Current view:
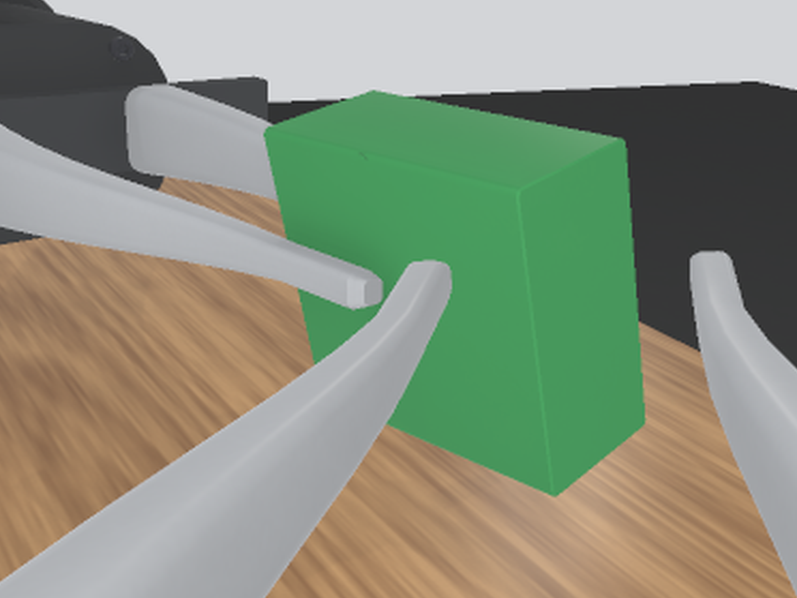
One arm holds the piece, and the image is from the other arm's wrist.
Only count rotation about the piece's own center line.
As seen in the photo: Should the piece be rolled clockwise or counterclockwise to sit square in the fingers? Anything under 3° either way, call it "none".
Clockwise
